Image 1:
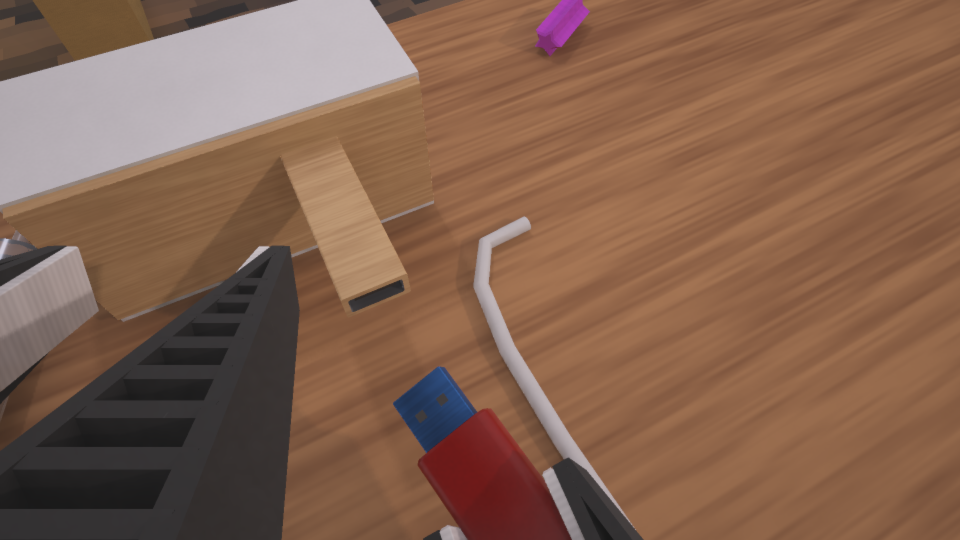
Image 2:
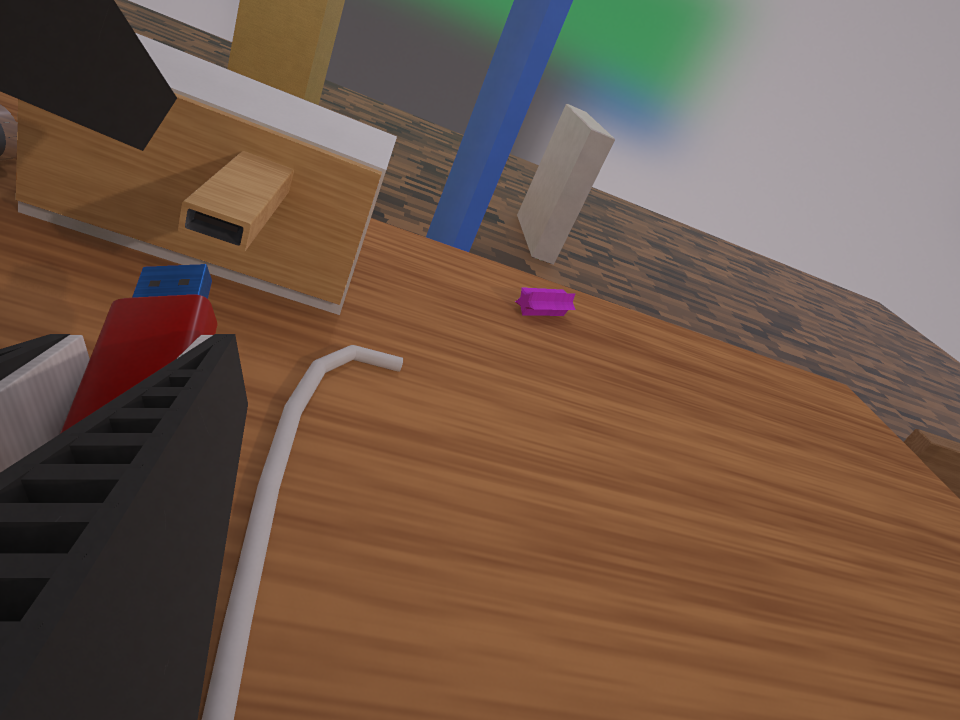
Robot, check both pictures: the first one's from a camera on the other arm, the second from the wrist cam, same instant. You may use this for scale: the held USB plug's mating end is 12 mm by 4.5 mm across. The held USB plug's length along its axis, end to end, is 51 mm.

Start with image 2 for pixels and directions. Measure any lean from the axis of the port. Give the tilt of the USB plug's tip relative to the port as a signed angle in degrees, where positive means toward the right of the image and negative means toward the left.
-6°

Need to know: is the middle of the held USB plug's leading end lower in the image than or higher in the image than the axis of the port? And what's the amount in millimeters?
lower, 2 mm

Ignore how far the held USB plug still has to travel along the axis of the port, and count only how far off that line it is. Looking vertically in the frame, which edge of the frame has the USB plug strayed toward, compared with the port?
The bottom edge

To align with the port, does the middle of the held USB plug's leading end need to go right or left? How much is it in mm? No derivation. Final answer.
0 mm

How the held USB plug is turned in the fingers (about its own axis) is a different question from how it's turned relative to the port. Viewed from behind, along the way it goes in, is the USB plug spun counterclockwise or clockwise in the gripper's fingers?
clockwise

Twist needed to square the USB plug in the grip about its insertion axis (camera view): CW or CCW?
CCW

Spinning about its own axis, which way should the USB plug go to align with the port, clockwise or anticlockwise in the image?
It should go clockwise.

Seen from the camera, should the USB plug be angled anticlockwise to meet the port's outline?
No

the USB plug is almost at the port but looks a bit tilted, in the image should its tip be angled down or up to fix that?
its tip should be angled down.

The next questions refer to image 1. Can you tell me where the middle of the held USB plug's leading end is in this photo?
(418, 384)

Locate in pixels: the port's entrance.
(377, 295)

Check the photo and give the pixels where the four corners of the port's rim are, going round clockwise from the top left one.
(347, 301), (402, 278), (405, 290), (352, 312)

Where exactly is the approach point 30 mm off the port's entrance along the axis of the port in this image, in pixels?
(432, 415)

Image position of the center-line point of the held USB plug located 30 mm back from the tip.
(510, 513)

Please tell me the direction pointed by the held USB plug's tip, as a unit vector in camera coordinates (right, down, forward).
[-0.60, -0.75, 0.28]

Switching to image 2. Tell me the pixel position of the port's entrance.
(214, 227)

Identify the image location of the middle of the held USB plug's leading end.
(178, 273)

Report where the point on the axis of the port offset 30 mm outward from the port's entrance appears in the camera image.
(163, 282)

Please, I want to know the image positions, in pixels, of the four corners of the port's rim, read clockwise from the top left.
(187, 207), (244, 227), (239, 246), (184, 227)

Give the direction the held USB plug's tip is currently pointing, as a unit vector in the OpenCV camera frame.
[-0.15, -0.71, 0.69]

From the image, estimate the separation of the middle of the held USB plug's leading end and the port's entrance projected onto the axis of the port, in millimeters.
22 mm

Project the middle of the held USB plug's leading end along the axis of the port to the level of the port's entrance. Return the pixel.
(213, 234)

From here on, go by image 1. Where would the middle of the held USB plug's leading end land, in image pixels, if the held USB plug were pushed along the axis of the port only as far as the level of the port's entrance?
(379, 299)
